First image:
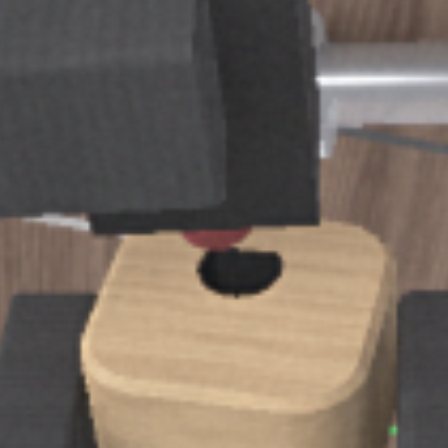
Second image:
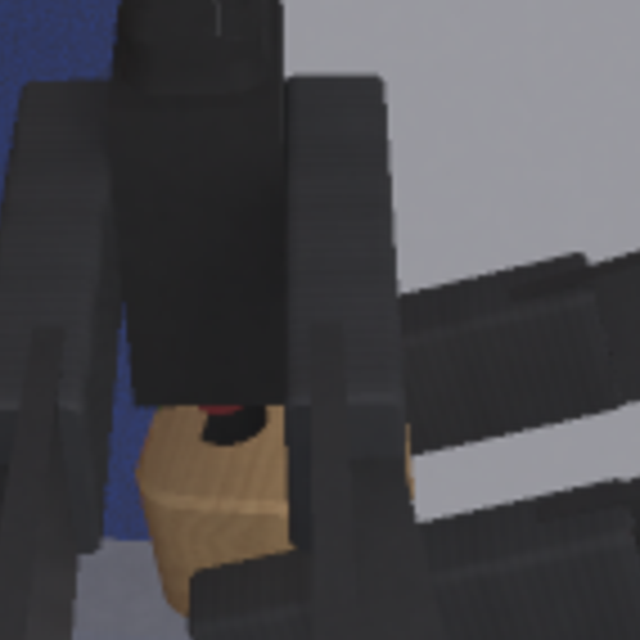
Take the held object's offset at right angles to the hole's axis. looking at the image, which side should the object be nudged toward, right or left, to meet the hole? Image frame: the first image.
right
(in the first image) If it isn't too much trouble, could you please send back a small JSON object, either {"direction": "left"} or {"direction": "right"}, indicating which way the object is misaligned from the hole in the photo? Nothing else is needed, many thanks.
{"direction": "left"}
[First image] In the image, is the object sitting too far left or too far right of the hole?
Left
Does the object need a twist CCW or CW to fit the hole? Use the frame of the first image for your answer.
It needs an 11.6° twist CW.
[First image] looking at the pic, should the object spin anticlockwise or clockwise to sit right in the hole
clockwise
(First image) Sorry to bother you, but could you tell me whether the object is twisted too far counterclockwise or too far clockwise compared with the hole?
Counterclockwise
